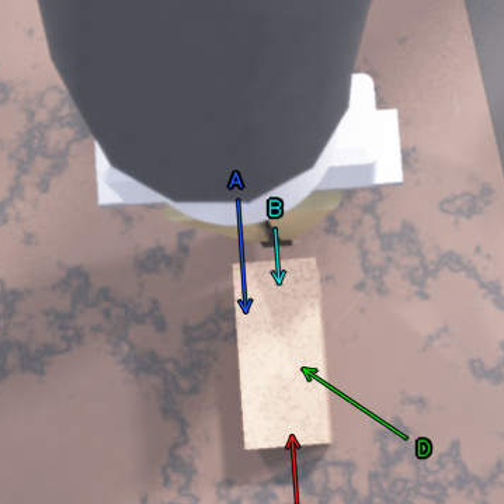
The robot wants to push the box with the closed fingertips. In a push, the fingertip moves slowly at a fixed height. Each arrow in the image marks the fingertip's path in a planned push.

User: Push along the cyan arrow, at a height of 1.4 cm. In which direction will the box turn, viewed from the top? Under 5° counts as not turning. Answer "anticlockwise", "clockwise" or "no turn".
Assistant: no turn
